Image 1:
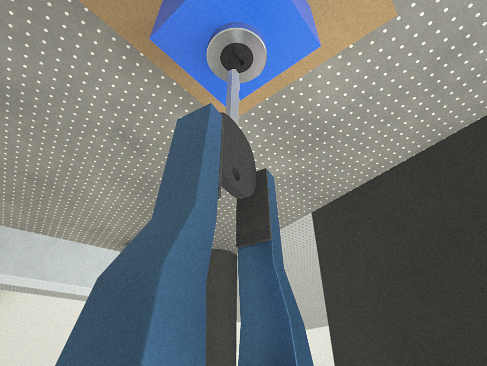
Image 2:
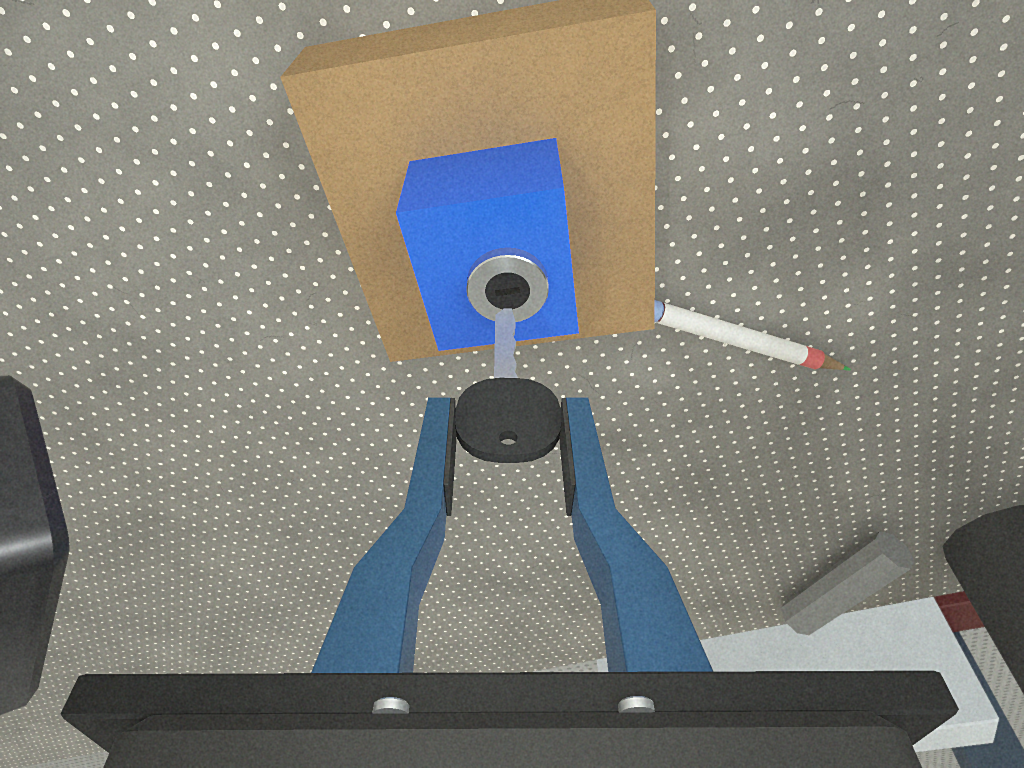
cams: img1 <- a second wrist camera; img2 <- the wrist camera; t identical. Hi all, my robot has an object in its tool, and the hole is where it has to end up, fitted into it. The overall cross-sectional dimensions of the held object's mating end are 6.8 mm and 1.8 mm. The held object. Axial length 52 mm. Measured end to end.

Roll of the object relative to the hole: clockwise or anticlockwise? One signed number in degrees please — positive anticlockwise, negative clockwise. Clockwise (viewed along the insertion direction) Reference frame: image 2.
-10
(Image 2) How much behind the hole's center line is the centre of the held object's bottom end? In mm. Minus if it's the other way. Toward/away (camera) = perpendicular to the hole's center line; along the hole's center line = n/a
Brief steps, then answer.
Image 2: tip at (507, 310), hole at (507, 291)
Image 1: tip at (235, 72), hole at (236, 58)
Let g be the gap along the axis, d the offset away from image 2's camera, and s the offset to the right in image 2
s ≈ 0.0 mm
In image 2 it looks 5.3 mm out along the axis: 0.57 g + 0.82 d = 5.3
In image 1 it looks -0.4 mm across the axis (right is positive): -0.83 d + 0.55 s = -0.4
Solving: g = 8.6 mm, d = 0.5 mm
Answer: 0.5
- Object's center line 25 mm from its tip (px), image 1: (233, 119)
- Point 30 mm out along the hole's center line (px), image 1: (235, 111)
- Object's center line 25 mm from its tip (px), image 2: (508, 372)
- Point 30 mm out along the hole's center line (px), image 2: (508, 361)
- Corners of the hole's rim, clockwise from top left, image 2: (494, 290), (519, 286), (520, 292), (495, 296)
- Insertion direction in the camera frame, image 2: [0.00, -0.68, 0.73]
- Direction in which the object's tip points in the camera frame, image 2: [0.00, -0.68, 0.73]
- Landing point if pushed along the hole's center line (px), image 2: (507, 293)
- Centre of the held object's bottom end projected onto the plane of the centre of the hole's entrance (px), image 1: (235, 59)
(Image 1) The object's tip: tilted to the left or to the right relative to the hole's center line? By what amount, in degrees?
0°
